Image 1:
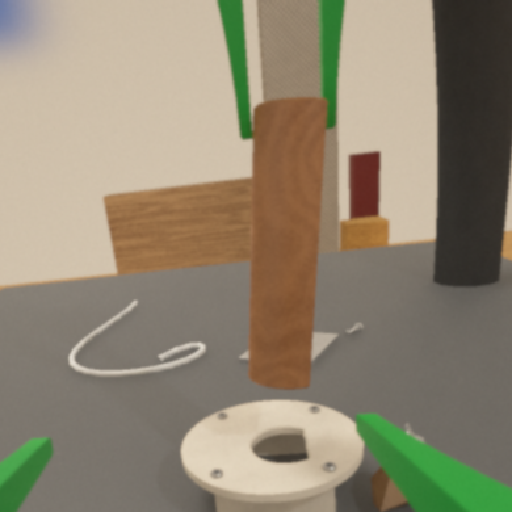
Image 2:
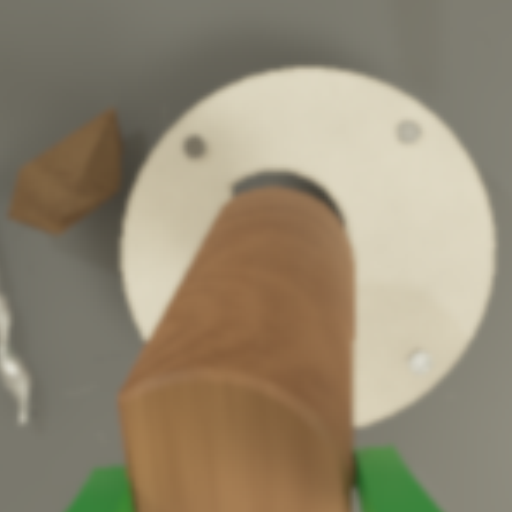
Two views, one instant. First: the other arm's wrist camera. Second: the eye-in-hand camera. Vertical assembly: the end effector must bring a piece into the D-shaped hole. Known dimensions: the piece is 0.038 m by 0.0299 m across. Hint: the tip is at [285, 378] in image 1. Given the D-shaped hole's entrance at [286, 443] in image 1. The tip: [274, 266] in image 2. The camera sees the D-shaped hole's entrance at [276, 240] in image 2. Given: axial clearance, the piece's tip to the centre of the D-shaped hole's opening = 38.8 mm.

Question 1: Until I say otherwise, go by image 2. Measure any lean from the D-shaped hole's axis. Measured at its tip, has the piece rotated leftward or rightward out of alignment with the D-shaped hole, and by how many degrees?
Rightward, 5°
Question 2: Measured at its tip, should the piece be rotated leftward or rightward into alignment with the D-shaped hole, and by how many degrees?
Leftward, 5°
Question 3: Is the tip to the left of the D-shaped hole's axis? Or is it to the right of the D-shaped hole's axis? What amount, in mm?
left, 1.6 mm
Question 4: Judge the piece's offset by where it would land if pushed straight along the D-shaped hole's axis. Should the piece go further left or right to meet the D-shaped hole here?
right
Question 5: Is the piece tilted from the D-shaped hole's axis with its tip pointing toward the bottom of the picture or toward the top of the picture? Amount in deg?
up, 5°
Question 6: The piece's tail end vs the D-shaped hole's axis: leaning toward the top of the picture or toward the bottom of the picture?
down
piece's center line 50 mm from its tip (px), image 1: [289, 280]
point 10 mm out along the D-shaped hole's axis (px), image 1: [285, 427]
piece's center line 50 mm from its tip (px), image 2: [256, 331]
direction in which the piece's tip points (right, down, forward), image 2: [0.08, -0.35, 0.93]
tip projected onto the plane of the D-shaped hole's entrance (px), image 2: [270, 242]
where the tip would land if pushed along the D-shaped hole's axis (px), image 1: [289, 442]
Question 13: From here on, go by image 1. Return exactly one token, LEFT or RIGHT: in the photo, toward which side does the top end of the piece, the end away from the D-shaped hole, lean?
RIGHT
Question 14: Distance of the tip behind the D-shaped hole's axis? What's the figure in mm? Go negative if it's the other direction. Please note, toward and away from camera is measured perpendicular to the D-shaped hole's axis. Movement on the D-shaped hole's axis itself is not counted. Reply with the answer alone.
0.5
